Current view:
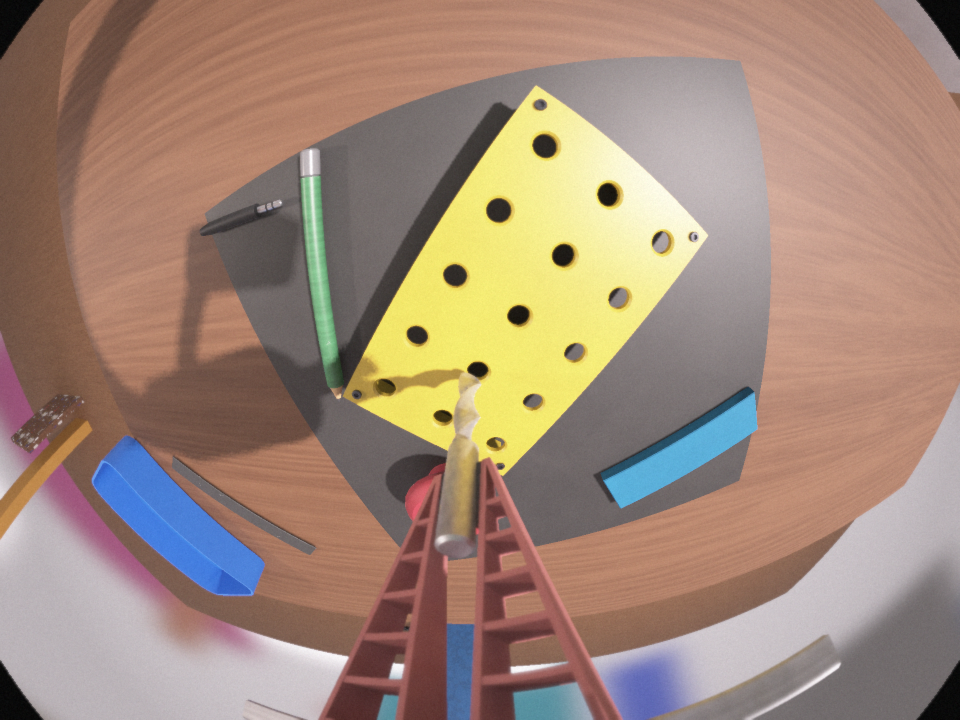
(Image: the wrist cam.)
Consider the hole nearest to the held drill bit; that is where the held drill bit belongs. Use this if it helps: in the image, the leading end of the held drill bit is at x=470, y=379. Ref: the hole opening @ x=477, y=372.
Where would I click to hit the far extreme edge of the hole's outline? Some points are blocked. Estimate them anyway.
x=477, y=381

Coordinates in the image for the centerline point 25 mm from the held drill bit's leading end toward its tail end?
x=467, y=413

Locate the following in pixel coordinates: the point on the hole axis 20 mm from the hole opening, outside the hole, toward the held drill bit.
x=477, y=399

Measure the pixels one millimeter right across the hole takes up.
2.4

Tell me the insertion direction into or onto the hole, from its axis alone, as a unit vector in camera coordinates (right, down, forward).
[-0.01, -0.46, 0.89]

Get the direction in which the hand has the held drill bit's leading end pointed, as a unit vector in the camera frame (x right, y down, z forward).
[0.02, -0.42, 0.91]

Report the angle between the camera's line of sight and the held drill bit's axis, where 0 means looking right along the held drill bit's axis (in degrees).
28

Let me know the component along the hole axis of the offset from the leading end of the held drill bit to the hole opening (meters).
0.0056

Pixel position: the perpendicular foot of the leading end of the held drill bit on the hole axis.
x=477, y=379

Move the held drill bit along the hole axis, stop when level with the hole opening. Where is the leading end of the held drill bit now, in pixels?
x=470, y=372

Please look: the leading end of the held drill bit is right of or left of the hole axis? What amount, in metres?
0.0030 m left

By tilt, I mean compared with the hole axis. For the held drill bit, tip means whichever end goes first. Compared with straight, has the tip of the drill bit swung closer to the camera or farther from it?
farther

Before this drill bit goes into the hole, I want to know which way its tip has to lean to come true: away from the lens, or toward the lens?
Toward the lens

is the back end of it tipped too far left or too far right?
left

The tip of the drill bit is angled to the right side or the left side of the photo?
It is angled to the right side.
